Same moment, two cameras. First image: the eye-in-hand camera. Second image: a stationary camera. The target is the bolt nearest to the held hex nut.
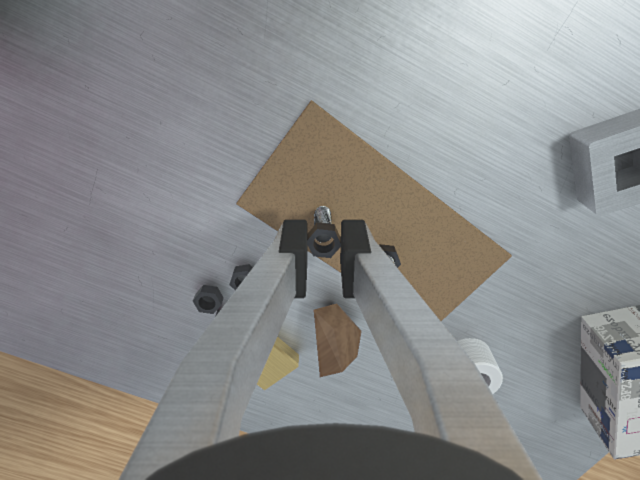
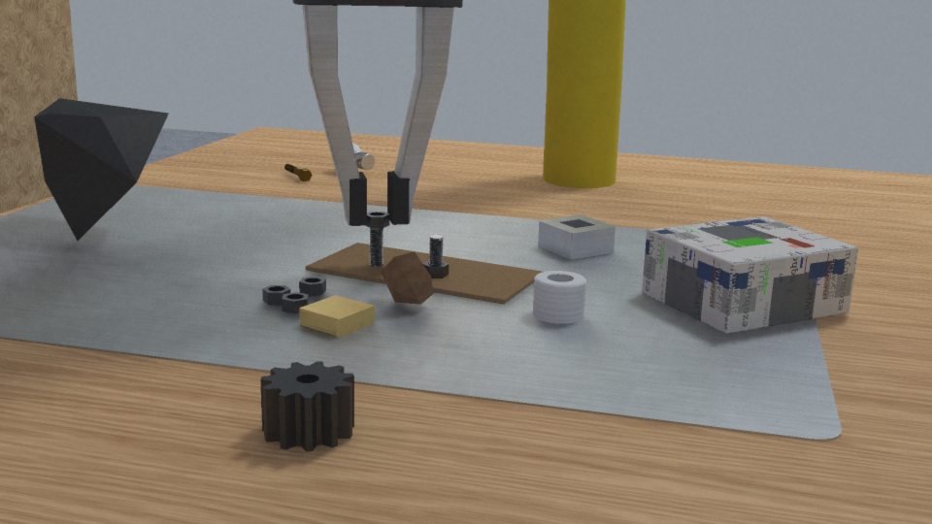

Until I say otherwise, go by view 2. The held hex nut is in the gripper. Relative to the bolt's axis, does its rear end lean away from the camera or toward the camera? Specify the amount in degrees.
0.0 deg
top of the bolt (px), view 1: [323, 234]
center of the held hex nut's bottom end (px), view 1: [323, 236]
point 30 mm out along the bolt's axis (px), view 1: [323, 271]
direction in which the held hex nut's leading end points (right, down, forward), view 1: [0.00, -0.46, 0.89]
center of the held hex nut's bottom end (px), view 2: [377, 225]
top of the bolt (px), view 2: [376, 227]
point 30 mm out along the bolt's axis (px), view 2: [376, 176]
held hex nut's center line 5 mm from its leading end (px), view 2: [377, 217]
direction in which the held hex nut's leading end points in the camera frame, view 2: [-0.03, 0.96, 0.29]
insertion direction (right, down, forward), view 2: [-0.03, 0.96, 0.29]
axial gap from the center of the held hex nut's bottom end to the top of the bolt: 1 mm
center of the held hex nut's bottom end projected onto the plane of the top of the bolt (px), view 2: [377, 227]
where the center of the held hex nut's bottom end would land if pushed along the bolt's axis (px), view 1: [323, 235]
